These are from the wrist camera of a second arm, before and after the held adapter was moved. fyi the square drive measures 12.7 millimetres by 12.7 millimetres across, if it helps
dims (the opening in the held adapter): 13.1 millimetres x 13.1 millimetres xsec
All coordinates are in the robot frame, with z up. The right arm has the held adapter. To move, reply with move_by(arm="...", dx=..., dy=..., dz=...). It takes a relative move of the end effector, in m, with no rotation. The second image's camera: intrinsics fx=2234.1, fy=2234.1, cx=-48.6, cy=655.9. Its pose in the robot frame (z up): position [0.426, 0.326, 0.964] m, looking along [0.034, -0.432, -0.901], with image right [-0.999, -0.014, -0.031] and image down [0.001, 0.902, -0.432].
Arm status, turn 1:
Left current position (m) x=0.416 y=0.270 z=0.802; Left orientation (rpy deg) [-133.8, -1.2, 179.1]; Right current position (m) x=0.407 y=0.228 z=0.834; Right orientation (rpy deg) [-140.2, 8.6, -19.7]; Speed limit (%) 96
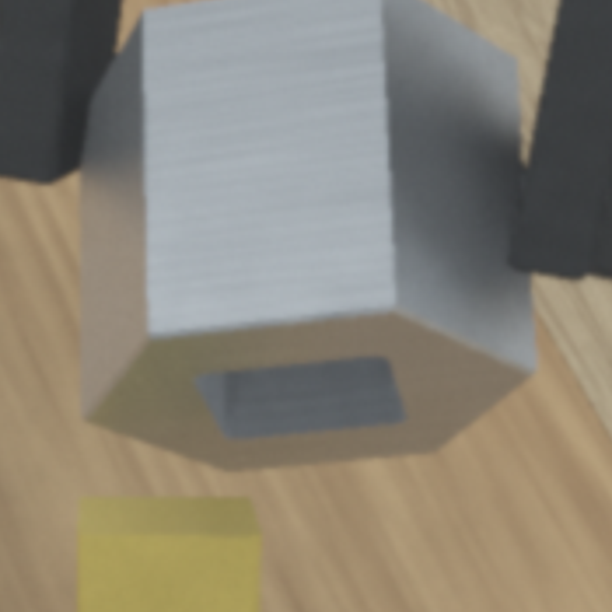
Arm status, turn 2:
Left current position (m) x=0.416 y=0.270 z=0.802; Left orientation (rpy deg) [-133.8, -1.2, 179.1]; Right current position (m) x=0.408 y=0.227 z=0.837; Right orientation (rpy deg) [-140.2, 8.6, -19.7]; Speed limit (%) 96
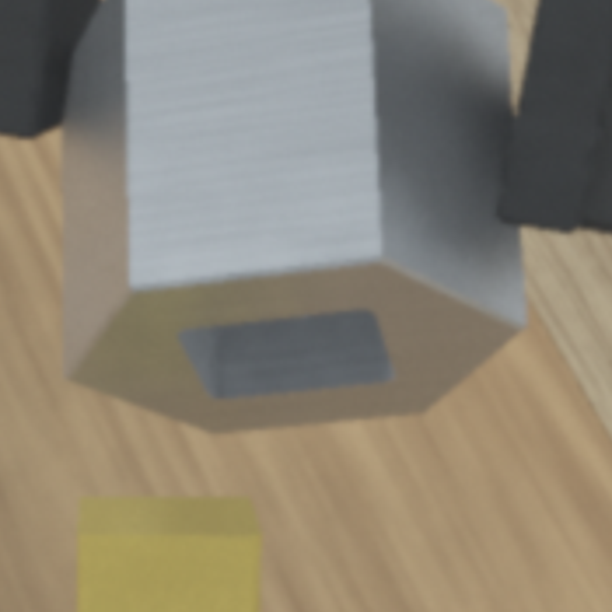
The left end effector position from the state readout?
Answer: x=0.416 y=0.270 z=0.802
